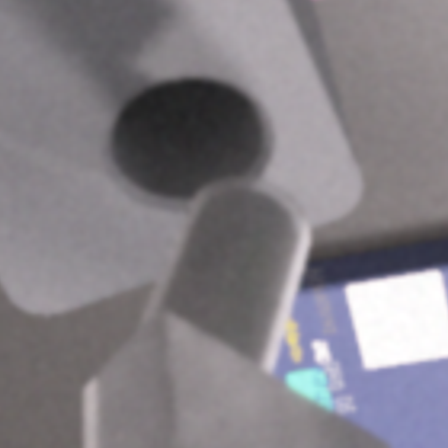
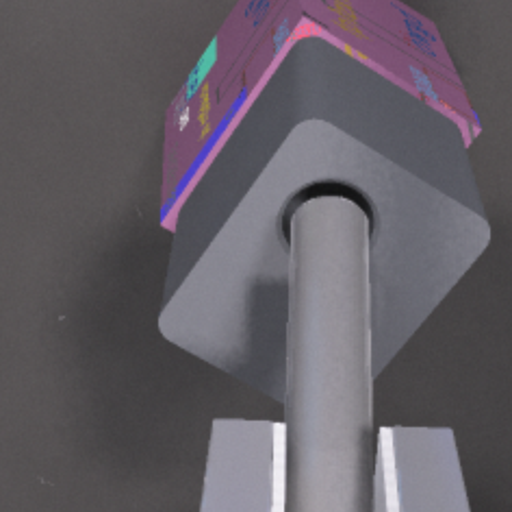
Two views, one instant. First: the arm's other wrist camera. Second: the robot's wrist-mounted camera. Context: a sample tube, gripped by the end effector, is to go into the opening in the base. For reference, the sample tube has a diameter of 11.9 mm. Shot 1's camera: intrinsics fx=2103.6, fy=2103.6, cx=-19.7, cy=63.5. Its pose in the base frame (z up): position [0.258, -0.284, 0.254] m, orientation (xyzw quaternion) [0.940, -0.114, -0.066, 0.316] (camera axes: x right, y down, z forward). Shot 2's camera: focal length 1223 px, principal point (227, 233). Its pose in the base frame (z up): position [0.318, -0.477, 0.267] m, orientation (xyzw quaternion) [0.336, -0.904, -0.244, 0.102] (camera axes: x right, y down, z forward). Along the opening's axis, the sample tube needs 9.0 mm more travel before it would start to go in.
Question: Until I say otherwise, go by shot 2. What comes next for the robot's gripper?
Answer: Swing the sample tube's rear end 2.4 deg right and 21.0 deg toward the camera, pivoting on its tip. Move the sample tube 5.9 mm away from the camera. Then guide it straight in.
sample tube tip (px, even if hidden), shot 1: (248, 227)
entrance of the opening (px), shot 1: (187, 145)
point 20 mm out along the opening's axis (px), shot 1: (210, 281)
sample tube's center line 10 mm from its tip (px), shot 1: (230, 276)
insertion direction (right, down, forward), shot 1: [-0.02, -0.58, 0.81]
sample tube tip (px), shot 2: (329, 219)
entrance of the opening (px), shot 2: (328, 226)
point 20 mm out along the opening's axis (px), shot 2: (331, 288)
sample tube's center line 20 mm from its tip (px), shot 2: (328, 323)
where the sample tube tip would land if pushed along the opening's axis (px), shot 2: (328, 193)
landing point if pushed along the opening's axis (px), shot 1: (236, 169)
